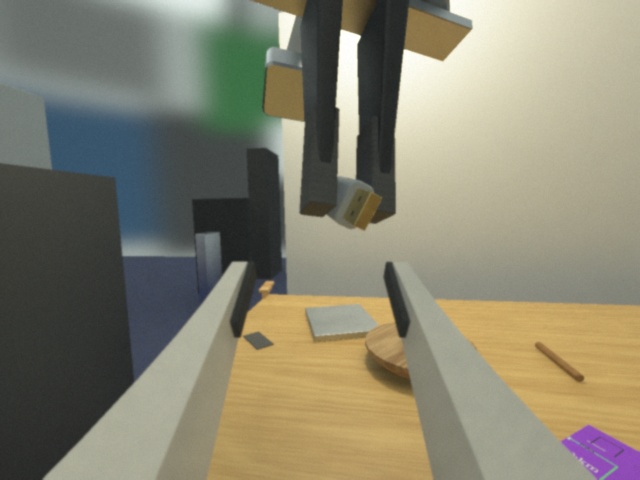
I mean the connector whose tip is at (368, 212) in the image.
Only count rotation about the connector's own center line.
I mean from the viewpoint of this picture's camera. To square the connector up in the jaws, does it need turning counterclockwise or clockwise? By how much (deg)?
counterclockwise, 17 degrees
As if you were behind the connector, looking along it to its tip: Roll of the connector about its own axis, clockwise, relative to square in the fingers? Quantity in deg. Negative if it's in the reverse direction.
-17
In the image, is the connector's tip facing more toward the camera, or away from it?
toward
